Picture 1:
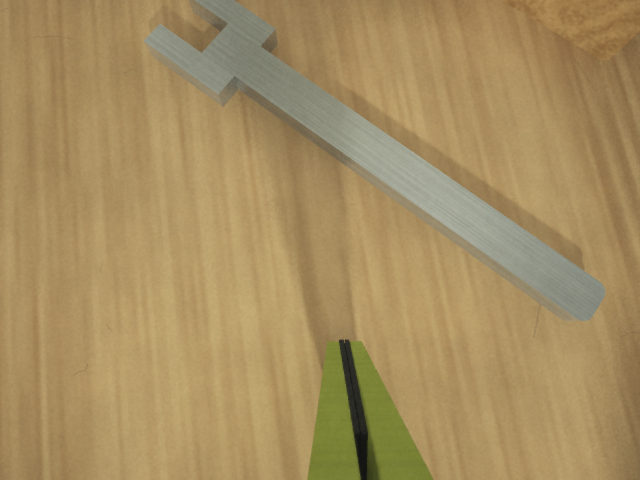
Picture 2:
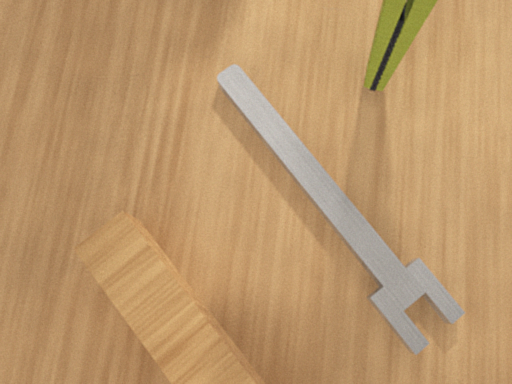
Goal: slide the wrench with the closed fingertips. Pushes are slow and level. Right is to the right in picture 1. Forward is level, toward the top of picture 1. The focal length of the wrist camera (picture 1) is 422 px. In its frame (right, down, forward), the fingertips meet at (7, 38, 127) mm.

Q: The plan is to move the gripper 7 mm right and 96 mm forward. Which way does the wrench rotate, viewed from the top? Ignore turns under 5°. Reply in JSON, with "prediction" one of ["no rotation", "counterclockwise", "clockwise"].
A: {"prediction": "counterclockwise"}

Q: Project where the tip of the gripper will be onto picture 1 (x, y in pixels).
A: (361, 75)

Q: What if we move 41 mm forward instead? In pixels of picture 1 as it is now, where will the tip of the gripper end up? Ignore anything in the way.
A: (342, 232)

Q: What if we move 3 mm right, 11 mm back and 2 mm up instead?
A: (355, 404)

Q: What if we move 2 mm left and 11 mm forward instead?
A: (336, 327)
